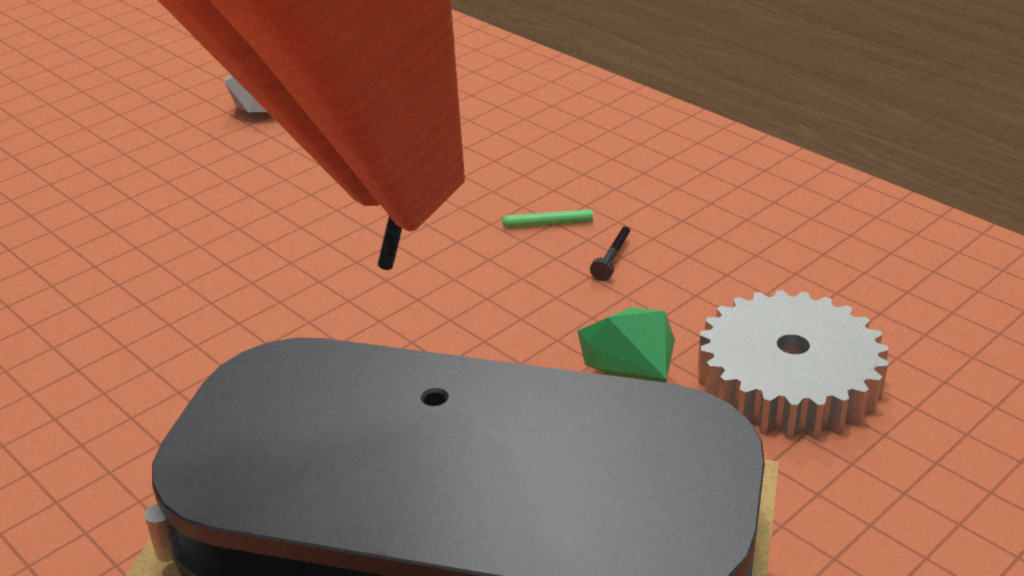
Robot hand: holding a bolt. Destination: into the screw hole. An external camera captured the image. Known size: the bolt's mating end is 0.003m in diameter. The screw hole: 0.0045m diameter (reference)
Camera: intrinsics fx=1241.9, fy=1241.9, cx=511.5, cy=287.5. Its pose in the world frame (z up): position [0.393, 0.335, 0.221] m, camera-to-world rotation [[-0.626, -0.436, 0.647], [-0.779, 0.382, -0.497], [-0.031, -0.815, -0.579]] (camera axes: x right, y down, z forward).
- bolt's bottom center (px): (385, 265)
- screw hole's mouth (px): (434, 396)
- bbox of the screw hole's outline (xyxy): [423, 389, 445, 404]
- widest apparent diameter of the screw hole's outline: 22 px
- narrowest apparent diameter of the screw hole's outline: 14 px
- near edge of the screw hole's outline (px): (435, 404)
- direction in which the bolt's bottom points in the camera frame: [-0.25, 0.79, 0.56]
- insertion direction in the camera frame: [0.03, 0.82, 0.58]
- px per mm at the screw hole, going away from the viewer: 3.2
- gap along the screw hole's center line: 37 mm
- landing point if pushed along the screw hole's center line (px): (401, 418)
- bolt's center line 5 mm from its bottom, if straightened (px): (382, 242)
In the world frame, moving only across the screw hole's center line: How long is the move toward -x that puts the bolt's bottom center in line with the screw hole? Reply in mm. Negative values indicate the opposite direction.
-1
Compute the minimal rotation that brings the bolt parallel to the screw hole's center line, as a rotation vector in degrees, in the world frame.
[-13, 10, 0]
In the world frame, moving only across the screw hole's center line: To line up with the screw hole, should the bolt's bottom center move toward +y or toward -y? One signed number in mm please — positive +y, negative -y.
-9
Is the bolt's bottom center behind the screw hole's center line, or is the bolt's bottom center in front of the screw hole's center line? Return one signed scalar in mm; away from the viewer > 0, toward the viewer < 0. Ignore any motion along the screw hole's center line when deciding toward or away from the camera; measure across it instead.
-6
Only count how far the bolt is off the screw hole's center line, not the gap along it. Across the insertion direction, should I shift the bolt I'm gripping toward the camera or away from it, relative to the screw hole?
I should shift it away from the camera.
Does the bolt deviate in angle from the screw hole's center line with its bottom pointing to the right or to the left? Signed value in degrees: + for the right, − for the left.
-16
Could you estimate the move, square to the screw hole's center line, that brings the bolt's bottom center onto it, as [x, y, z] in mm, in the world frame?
[1.1, -8.9, 0.0]
